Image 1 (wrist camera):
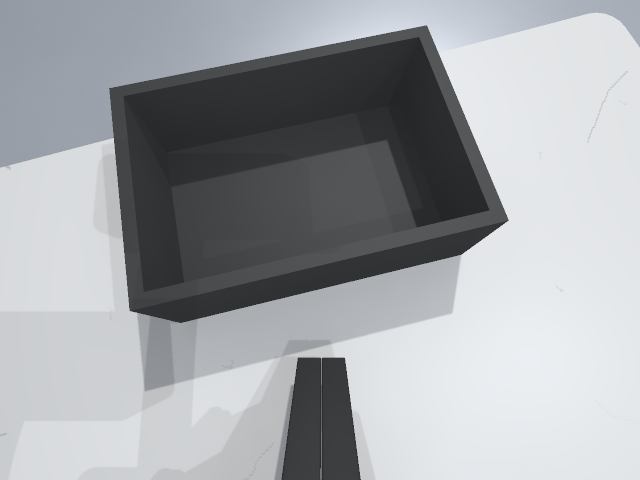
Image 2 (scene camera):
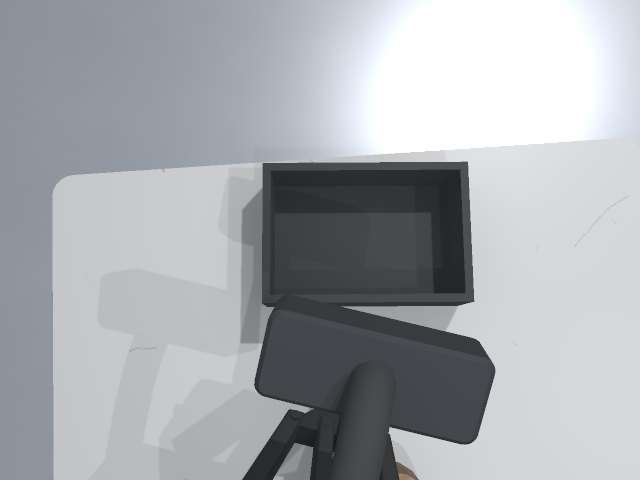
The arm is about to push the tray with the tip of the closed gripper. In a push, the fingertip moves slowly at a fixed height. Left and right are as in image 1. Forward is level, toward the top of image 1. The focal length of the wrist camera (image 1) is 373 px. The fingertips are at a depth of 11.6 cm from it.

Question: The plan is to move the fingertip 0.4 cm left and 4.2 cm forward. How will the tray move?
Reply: It slides along with almost no turn.

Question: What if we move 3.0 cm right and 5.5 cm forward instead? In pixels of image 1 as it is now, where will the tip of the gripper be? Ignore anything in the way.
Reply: (404, 209)
